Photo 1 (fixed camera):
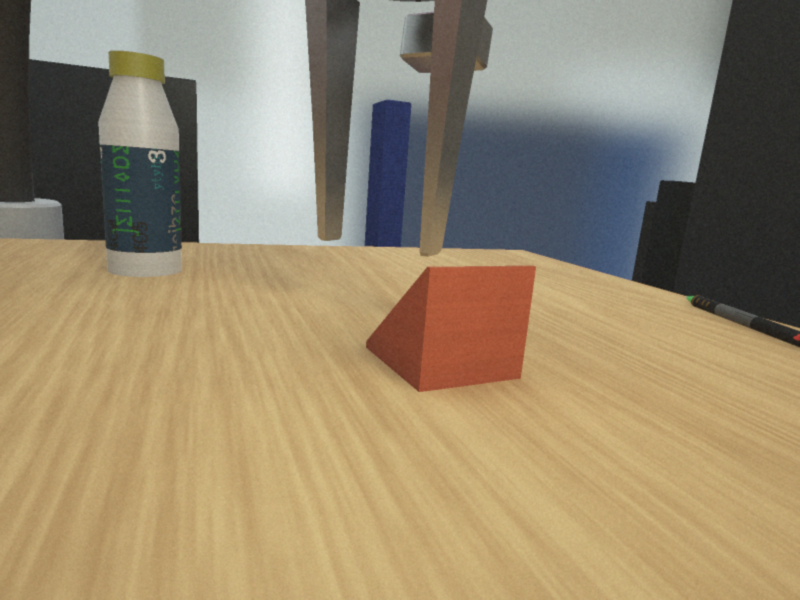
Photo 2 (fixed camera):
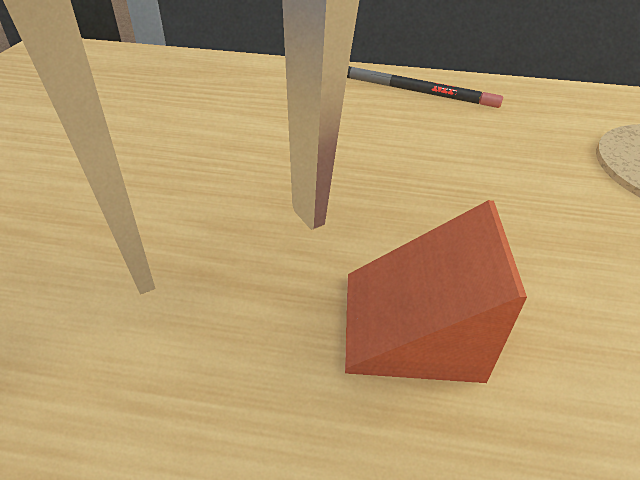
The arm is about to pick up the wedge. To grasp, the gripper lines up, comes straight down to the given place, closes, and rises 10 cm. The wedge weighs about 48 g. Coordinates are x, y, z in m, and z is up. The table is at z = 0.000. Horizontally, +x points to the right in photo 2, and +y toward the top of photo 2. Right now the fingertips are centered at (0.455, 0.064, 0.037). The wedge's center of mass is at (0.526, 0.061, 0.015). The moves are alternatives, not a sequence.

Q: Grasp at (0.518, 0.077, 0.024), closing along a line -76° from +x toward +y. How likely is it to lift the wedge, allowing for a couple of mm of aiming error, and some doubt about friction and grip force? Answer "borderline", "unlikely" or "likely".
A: unlikely

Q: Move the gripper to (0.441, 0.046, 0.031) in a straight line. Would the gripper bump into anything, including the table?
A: No.

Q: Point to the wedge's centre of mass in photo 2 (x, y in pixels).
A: (436, 300)

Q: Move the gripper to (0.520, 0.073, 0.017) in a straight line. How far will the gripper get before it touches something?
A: About 0.041 m

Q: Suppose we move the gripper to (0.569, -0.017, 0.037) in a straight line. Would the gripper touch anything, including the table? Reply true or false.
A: true
